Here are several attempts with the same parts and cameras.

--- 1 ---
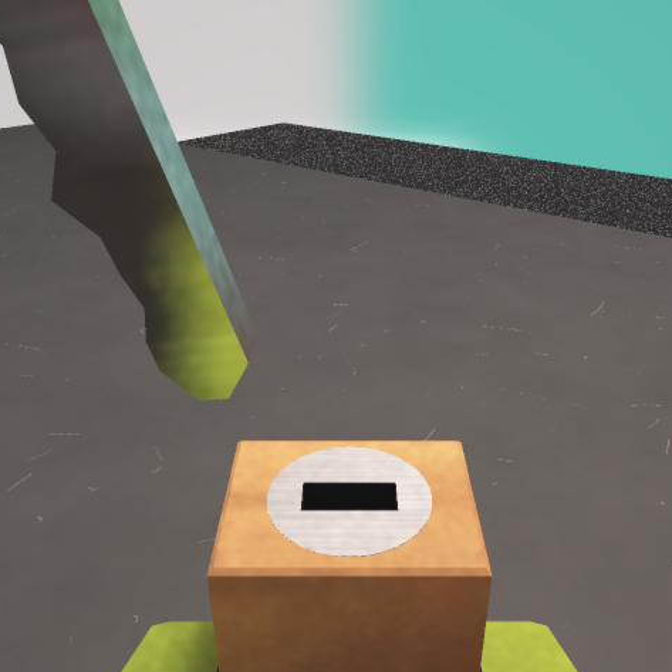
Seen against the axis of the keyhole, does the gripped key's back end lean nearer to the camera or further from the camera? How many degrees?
14 degrees nearer
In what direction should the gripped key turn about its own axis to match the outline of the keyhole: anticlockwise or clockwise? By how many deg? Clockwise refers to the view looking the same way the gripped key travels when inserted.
7 degrees anticlockwise
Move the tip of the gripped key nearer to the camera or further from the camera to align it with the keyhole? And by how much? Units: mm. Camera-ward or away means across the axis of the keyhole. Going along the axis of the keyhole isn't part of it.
1.3 mm further
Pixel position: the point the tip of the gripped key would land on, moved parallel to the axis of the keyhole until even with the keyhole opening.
(232, 516)

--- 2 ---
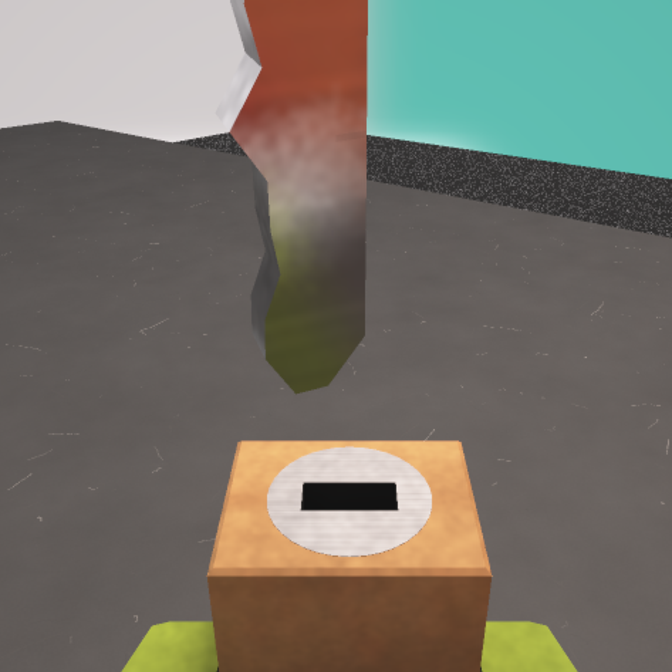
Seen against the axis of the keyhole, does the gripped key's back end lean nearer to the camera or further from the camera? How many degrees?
8 degrees nearer
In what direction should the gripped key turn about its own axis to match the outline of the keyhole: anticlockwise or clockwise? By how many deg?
22 degrees clockwise
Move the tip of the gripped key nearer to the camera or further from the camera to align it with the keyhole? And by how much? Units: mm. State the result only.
6.0 mm further
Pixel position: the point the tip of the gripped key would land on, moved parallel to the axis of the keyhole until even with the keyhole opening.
(310, 554)
